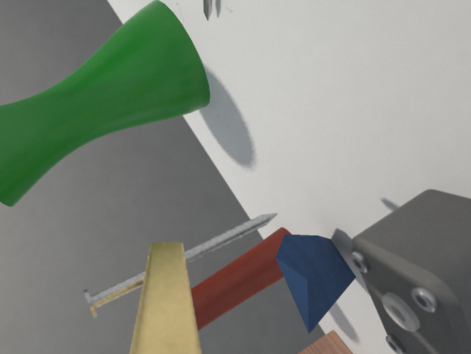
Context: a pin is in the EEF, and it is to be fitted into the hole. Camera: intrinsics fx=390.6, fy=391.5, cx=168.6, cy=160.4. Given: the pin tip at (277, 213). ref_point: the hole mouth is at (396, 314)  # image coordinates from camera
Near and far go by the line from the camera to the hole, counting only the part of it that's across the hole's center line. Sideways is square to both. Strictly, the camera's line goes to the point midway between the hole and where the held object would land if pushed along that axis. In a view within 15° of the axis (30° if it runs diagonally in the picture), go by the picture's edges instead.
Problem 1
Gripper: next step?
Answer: Tilt the pin's rear end 4° down in the image and 13° away from the camera, pivoting on its tip. Shift the pin 37 mm down in the image and 21 mm toward the camera. Then slide it straight in.
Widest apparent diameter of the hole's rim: 22 px
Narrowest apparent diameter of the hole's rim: 6 px
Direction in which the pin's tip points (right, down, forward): [0.89, -0.34, 0.31]
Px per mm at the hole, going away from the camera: 1.9
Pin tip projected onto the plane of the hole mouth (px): (283, 209)
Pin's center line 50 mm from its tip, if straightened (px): (139, 299)
